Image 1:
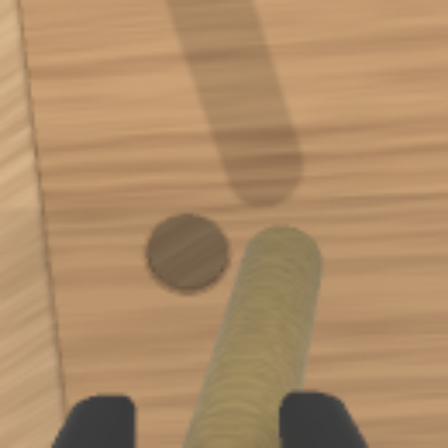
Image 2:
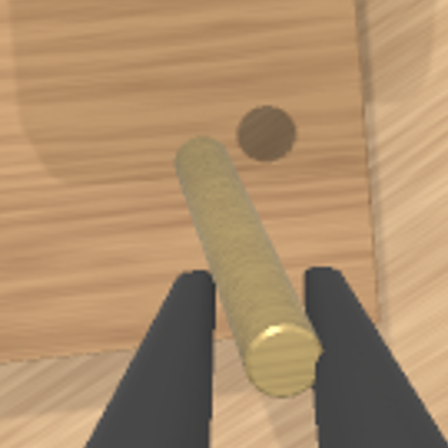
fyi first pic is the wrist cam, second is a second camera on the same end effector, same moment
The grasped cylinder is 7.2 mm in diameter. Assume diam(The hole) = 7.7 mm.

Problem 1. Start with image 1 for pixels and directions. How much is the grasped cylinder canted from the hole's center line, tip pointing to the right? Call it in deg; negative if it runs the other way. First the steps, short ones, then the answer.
Tip at [283, 262]
30 mm back along its center line: [248, 406]
If it were straight, that would be at [290, 405]
The difference has a component of 41.7 px to the left
At about 14.07 px/mm, that's 41.7 / 14.07 = 3.0 mm
Its back end leans asin(3.0 / 30) = 6° that way, so its tip points to the right
Final answer: 6
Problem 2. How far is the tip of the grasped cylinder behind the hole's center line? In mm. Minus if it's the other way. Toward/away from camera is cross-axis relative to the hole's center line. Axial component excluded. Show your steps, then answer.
Image 1: tip at [283, 262], hole at [187, 254]
Image 2: tip at [201, 162], hole at [267, 136]
Let g be the gap along the axis, d the offset away from image 1's camera, and s the offset to the right in image 1
s ≈ 8.8 mm
In image 1 it looks -0.4 mm out along the axis: 0.34 g + 0.94 d - 0.08 s = -0.4
In image 2 it looks 1.6 mm out along the axis: 0.27 g - 0.94 d - 0.21 s = 1.6
Solving: g = 6.2 mm, d = -1.9 mm
Final answer: -1.9
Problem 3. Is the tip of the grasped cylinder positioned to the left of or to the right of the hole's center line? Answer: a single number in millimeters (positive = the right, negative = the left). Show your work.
Tip at [283, 262], hole at [187, 254]
Gap along the axis ≈ 6.3 mm
Pushed straight in, it lands at [281, 239]
Its miss has a component of 94.0 px to the right
Scale that way ≈ 10.68 px/mm
Offset = 94.0 / 10.68 = 8.8 mm
Final answer: 8.8
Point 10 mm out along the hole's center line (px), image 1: [182, 292]
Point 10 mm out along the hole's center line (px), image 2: [271, 156]
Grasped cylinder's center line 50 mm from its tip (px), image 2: [258, 297]
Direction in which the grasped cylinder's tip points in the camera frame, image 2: [-0.14, -0.34, 0.93]
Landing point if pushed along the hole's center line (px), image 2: [201, 149]
